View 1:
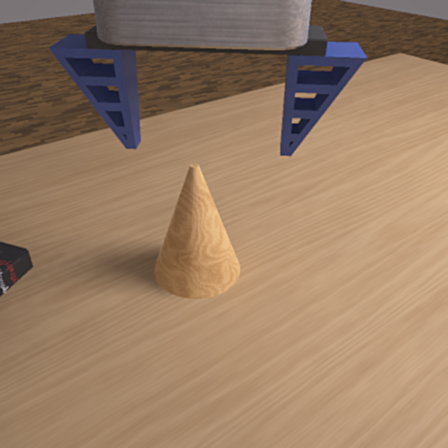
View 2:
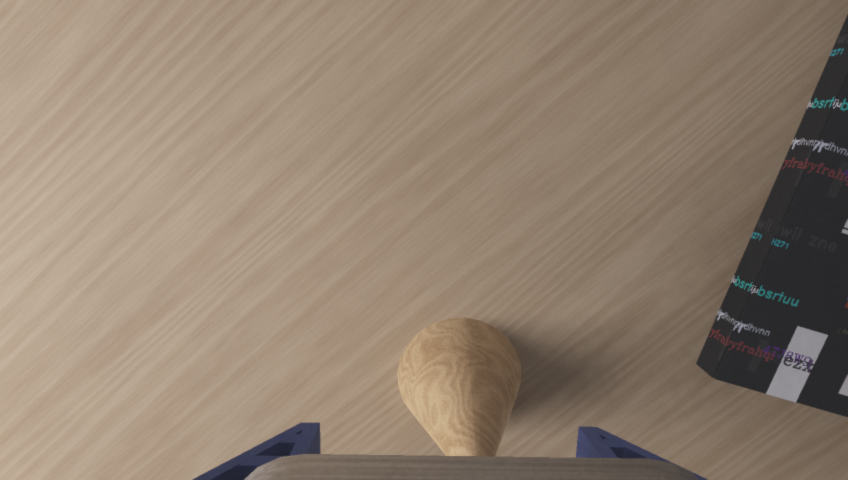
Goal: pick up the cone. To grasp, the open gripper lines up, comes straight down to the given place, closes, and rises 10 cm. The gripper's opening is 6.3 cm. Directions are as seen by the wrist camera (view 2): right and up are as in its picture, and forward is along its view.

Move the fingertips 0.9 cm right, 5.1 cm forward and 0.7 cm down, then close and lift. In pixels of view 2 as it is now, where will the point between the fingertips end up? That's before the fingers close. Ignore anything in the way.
[470, 405]

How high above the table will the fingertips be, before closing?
4.8 cm

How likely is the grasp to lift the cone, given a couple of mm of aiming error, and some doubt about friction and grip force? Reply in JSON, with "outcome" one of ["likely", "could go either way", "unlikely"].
{"outcome": "unlikely"}

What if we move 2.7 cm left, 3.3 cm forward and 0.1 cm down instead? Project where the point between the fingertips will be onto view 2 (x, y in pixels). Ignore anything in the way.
[356, 405]
